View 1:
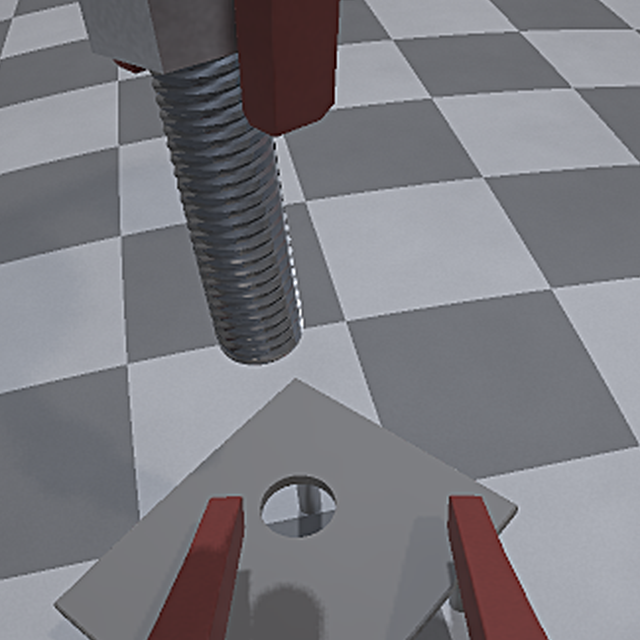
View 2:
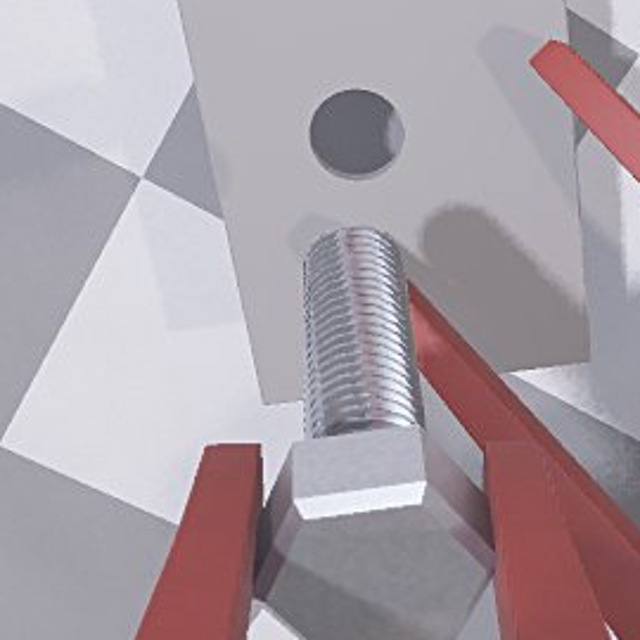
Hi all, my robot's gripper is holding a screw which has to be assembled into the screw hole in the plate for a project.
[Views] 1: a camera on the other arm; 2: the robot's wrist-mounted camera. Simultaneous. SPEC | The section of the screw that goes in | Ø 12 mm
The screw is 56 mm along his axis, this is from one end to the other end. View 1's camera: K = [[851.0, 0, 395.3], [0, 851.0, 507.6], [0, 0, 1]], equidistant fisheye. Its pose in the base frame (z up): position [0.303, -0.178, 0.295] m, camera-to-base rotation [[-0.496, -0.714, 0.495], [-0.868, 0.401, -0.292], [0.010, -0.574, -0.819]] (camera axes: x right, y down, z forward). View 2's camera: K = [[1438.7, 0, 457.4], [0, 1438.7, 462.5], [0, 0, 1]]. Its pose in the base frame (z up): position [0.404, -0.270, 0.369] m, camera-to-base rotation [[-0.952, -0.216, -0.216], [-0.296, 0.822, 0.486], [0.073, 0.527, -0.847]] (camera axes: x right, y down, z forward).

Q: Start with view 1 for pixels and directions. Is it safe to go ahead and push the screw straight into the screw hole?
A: Not yet. Swing the screw's tail end 3° right and 3° to the far side, pivoting on its tip. Shift the screw 2 mm right. Then push it straight in.
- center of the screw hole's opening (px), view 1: (298, 505)
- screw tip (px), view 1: (260, 334)
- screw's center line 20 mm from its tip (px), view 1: (236, 221)
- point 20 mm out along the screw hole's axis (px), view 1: (287, 430)
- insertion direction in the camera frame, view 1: [-0.01, 0.57, 0.82]
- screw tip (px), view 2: (353, 268)
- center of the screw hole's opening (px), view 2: (356, 135)
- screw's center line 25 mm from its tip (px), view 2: (362, 385)
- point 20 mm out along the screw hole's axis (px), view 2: (358, 188)
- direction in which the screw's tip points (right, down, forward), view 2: [-0.09, -0.58, 0.81]
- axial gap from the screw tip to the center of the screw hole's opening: 41 mm
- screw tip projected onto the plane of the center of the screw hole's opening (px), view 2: (350, 147)
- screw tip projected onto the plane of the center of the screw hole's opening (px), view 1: (287, 508)
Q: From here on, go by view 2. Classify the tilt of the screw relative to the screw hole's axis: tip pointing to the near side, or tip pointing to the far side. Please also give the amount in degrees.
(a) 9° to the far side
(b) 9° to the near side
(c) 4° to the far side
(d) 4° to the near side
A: d
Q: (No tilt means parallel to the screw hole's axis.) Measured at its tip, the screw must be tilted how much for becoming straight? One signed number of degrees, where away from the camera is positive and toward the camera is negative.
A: +4°
